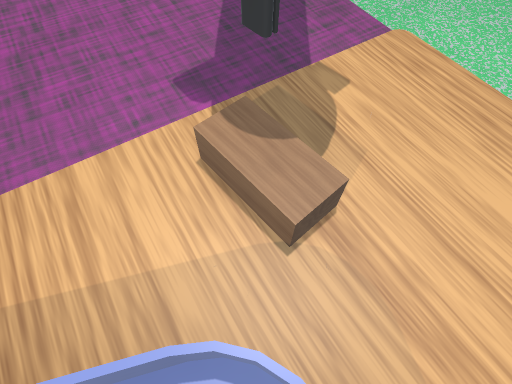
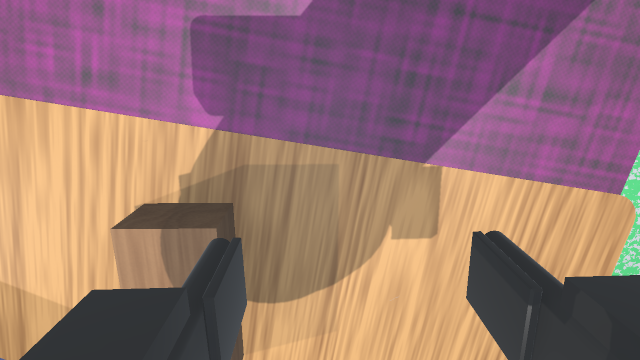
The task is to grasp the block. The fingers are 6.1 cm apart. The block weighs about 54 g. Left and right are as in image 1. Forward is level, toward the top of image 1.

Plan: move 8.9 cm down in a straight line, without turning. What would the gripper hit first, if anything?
The table
